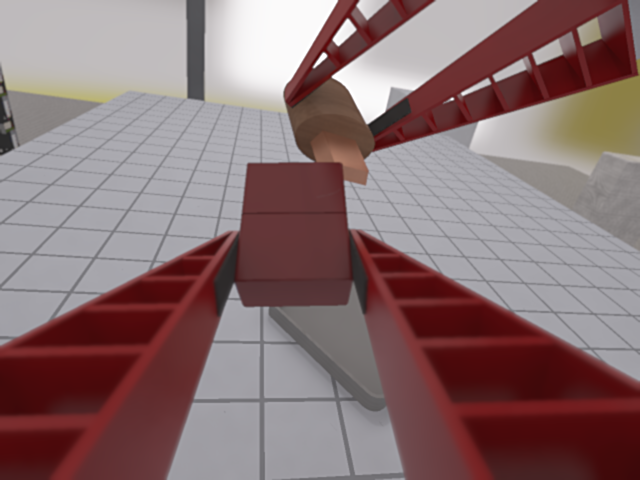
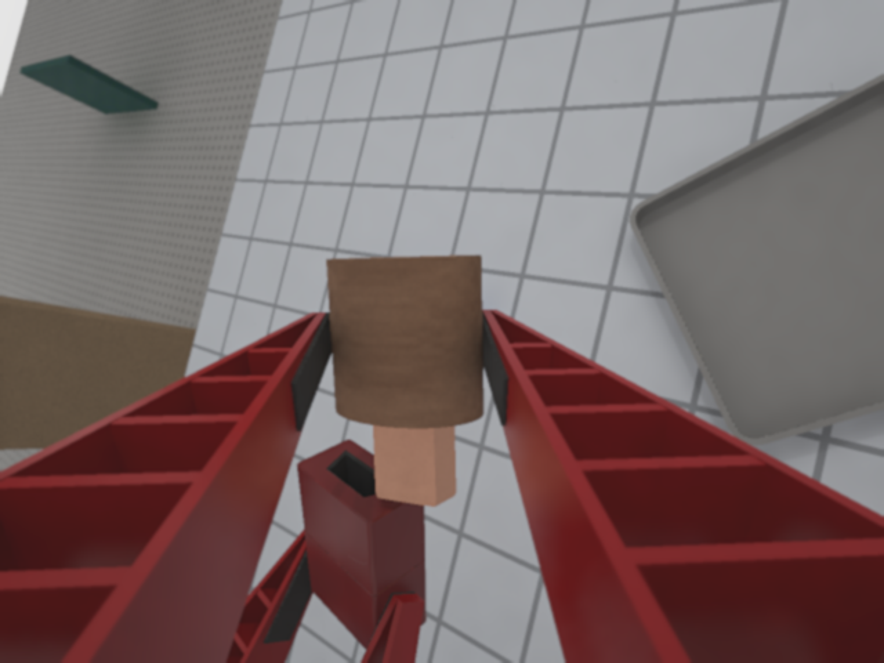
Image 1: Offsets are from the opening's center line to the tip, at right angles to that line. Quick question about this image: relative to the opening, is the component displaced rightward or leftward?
It's displaced rightward.
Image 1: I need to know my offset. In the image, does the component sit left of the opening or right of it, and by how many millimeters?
Right of it, 18 mm
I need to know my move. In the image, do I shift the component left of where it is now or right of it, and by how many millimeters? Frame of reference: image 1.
Left of it, 18 mm
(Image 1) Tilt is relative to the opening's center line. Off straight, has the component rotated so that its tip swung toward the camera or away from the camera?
Toward the camera
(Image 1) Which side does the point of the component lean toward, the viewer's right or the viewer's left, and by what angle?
The viewer's right, 10°
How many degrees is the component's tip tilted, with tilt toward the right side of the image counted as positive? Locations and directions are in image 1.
10°
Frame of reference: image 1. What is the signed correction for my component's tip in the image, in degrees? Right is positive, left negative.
-10°
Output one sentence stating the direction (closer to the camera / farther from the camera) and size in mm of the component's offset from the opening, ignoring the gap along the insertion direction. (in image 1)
The component is 2 mm farther from the camera.
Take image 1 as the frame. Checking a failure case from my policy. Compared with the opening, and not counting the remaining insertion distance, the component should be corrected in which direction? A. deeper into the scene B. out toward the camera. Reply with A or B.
B
